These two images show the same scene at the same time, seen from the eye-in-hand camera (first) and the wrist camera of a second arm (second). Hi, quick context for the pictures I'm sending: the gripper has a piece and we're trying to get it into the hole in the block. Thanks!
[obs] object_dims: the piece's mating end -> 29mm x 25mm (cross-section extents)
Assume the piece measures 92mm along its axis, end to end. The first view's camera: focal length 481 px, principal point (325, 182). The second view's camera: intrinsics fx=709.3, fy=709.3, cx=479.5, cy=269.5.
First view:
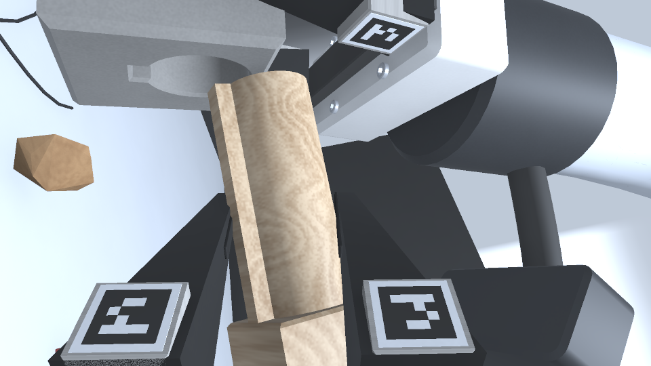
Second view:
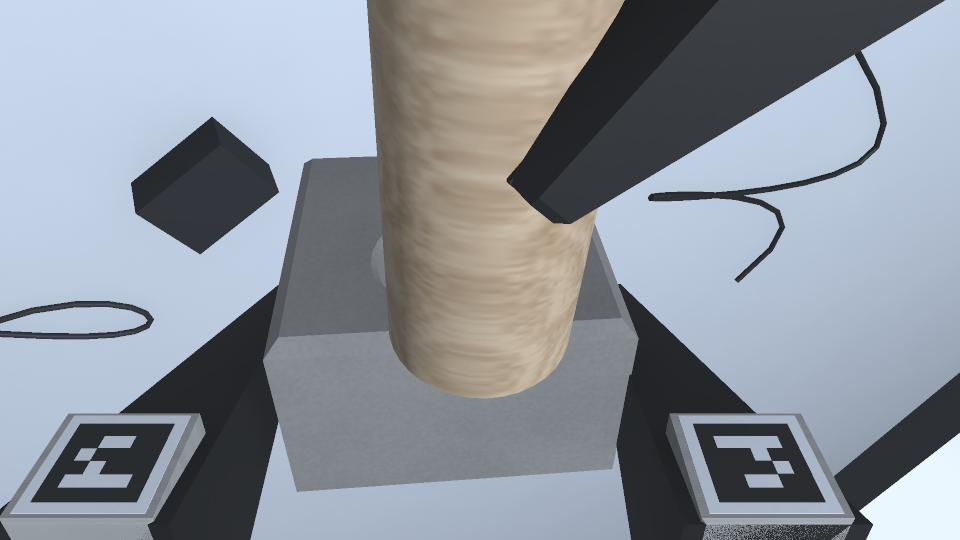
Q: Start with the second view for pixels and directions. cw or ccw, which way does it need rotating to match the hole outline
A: ccw

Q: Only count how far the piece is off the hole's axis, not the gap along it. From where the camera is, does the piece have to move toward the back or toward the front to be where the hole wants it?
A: back

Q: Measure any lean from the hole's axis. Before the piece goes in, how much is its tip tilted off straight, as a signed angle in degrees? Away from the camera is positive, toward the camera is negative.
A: +7°

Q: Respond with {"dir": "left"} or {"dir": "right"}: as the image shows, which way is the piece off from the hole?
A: {"dir": "right"}

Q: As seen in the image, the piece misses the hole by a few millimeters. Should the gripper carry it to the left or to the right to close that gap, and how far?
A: To the left, 2 mm

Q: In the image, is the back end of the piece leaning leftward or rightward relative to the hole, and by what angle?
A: Rightward, 2°

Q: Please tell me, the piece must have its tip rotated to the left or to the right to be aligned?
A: To the right.
